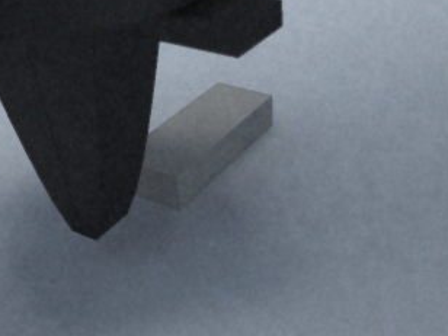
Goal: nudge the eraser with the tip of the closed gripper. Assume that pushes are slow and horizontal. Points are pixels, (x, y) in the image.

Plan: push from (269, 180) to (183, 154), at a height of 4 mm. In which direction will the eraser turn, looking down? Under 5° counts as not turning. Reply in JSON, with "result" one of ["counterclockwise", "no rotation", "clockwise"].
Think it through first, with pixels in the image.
In the image, it goes mostly left.
The center of mass is at (201, 140).
The push's line passes below the center of mass.
Pushing left, below the center of mass, turns it clockwise.
Answer: {"result": "clockwise"}
